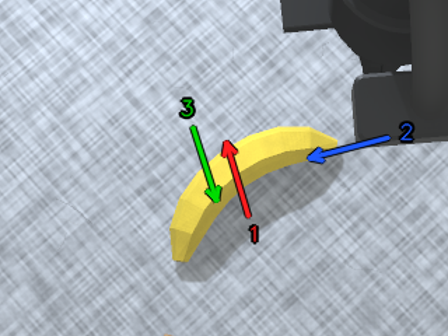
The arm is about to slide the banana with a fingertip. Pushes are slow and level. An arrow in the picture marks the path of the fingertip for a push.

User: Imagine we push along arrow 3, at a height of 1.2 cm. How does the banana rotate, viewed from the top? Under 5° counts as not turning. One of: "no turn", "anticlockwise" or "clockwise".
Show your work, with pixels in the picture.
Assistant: The push goes from (193, 127) to (216, 200).
In the picture, it goes mostly down.
The center of mass is at (239, 176).
The push's line passes left of the center of mass.
Pushing down, left of the center of mass, turns it counterclockwise.
Answer: anticlockwise
